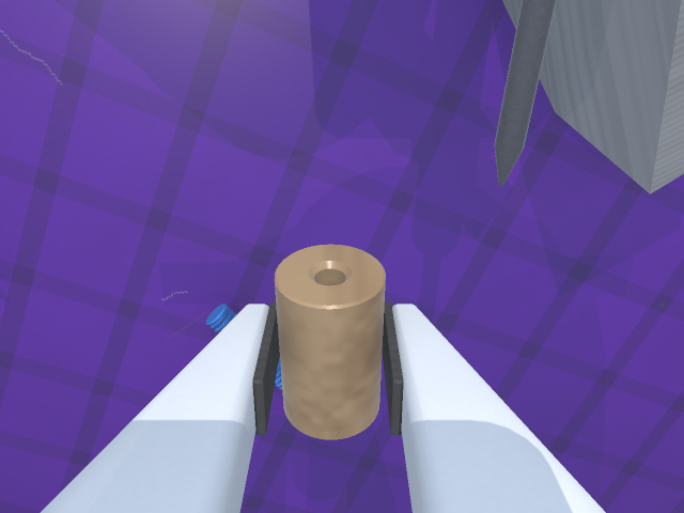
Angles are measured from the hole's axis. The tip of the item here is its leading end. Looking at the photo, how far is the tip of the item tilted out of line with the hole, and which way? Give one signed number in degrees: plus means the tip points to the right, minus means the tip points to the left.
-2.7°

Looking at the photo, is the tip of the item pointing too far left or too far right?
It's pointing too far left.

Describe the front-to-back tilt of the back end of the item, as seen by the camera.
Leaning away from the camera

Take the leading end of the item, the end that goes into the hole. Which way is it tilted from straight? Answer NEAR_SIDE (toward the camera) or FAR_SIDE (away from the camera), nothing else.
NEAR_SIDE

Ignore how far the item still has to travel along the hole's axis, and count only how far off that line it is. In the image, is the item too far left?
No

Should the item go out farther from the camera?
No

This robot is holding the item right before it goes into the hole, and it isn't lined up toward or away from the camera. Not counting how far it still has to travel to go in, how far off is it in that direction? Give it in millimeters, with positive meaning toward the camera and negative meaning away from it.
-11.4 mm

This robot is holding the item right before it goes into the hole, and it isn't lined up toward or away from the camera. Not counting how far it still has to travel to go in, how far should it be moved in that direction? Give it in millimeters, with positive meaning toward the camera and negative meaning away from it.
+11.4 mm
